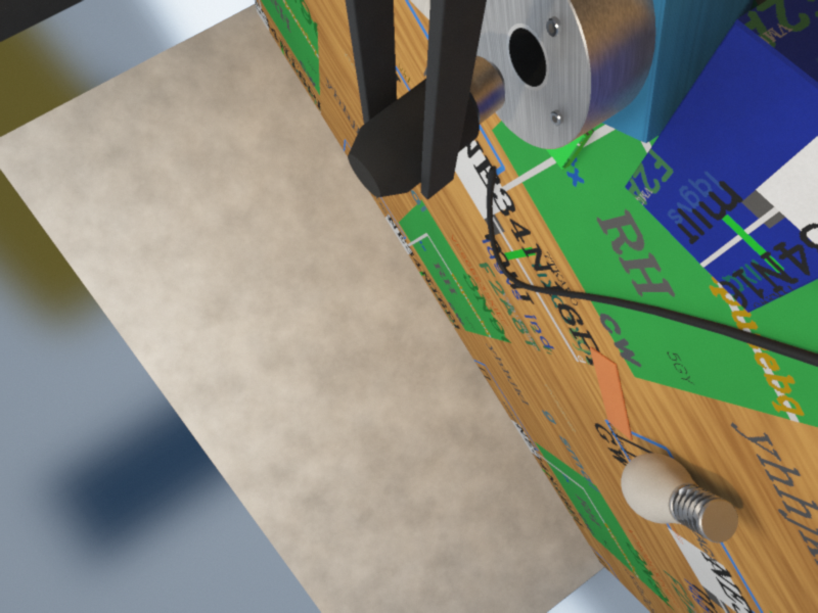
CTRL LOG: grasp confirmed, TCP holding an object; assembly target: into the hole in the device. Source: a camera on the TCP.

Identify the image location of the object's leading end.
(491, 78)
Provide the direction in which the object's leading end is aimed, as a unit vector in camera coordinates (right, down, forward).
[0.76, -0.64, 0.15]
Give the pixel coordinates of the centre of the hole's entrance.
(527, 58)
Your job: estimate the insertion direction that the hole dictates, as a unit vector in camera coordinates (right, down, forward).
[0.83, -0.54, 0.13]
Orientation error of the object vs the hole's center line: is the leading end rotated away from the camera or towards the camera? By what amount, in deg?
4 degrees away
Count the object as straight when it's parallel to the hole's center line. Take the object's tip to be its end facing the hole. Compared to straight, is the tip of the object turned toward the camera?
No
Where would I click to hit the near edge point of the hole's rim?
(542, 49)
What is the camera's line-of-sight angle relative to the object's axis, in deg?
58
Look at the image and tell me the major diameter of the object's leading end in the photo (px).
41
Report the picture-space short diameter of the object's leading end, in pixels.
22
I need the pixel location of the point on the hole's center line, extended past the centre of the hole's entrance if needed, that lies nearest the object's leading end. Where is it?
(491, 79)
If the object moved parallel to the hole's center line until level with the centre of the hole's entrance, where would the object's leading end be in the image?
(526, 57)
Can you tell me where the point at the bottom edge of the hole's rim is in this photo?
(538, 85)
